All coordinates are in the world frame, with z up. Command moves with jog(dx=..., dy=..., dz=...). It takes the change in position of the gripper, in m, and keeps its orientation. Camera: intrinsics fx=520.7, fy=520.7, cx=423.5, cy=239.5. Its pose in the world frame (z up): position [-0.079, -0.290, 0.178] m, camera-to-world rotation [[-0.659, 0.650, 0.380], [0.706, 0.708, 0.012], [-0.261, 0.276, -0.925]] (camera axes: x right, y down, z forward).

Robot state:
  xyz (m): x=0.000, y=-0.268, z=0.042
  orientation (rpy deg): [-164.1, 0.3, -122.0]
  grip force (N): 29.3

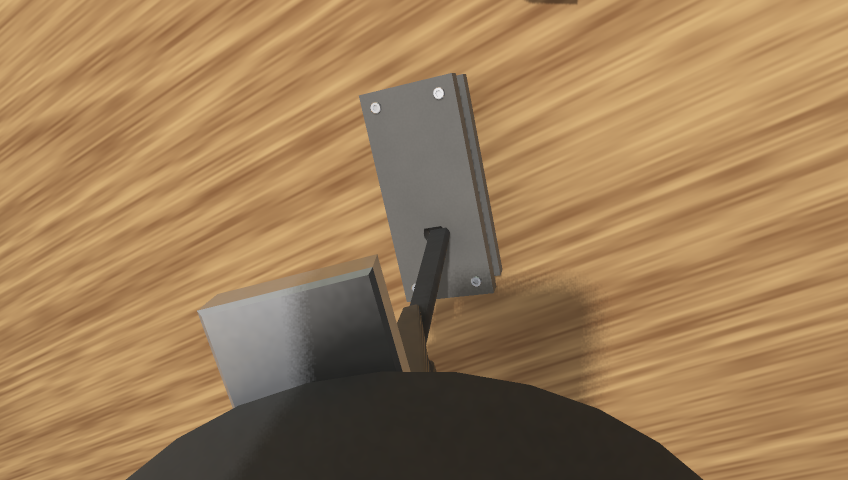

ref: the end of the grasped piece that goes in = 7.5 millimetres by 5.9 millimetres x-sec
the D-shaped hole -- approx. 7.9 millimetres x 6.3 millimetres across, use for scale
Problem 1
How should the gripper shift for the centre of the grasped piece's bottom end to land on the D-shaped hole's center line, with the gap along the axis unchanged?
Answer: jog(dx=0.002, dy=-0.001, dz=0.000)
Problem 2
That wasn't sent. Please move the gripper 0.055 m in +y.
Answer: jog(dx=0.000, dy=0.055, dz=0.000)
